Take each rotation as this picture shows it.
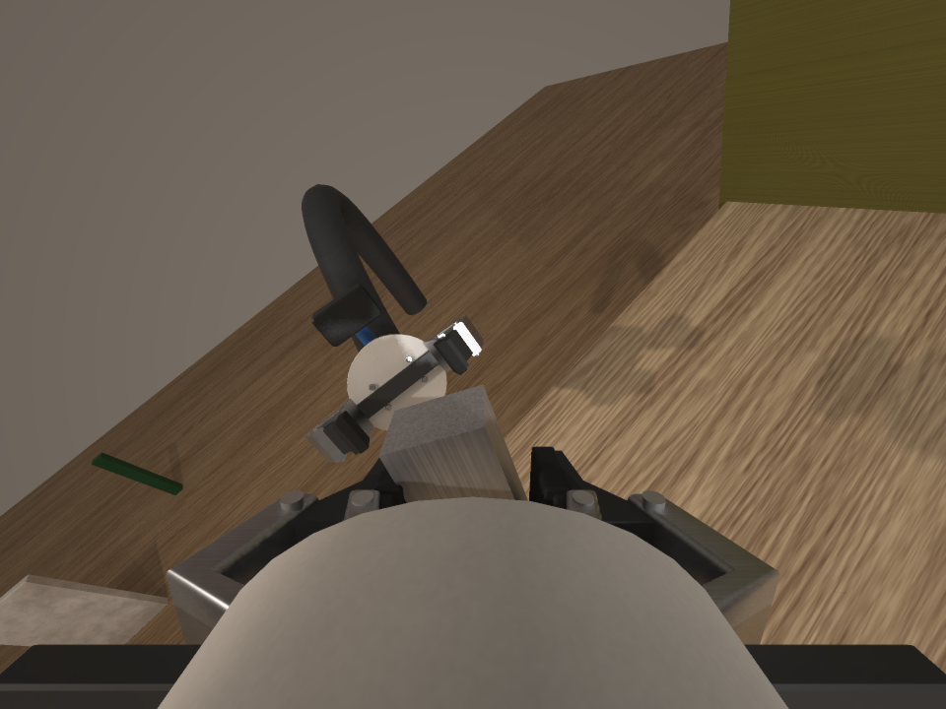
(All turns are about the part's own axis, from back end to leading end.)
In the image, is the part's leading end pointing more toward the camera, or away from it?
away
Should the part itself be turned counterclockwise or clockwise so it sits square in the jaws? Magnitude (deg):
19° clockwise
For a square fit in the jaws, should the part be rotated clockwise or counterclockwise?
clockwise
